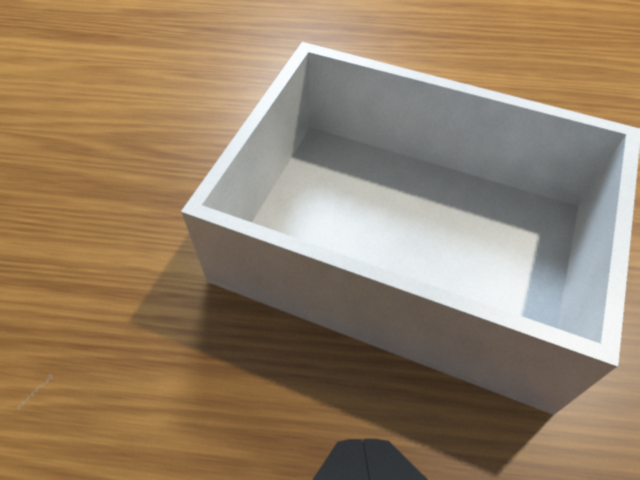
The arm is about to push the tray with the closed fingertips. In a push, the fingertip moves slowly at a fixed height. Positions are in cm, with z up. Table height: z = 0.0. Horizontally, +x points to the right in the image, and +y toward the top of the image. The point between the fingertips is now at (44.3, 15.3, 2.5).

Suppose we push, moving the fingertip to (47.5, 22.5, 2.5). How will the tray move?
It slides, and turns counterclockwise by about 20° (seen from above).
